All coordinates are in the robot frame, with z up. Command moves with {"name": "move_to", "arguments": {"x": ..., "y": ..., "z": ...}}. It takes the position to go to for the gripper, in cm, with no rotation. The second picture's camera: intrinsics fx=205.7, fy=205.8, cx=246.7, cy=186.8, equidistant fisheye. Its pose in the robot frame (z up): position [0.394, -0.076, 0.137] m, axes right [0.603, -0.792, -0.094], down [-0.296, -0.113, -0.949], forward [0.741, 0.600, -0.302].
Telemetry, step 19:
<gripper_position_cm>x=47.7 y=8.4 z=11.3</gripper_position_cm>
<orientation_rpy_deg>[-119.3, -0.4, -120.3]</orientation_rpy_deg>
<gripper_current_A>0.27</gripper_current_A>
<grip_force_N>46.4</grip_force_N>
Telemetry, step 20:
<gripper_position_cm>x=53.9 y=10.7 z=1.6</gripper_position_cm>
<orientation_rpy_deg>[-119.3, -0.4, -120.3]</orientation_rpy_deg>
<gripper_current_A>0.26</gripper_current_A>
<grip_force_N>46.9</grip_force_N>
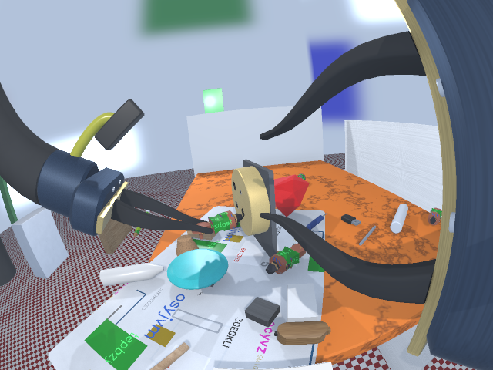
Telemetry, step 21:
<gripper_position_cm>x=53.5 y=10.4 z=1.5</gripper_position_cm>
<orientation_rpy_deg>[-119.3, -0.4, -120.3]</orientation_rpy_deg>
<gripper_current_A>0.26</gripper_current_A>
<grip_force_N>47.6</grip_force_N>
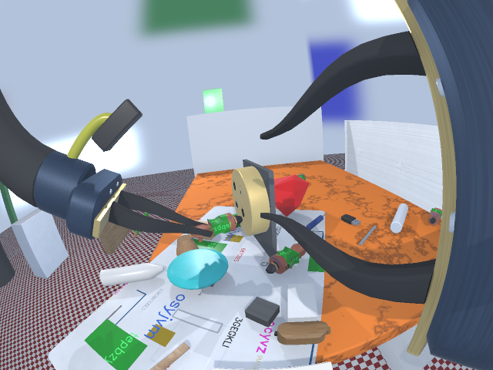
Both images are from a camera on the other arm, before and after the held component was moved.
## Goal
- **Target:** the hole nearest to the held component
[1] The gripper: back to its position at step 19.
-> {"name": "move_to", "arguments": {"x": 47.7, "y": 8.4, "z": 11.3}}
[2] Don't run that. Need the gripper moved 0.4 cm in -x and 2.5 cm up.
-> {"name": "move_to", "arguments": {"x": 53.1, "y": 10.4, "z": 4.0}}
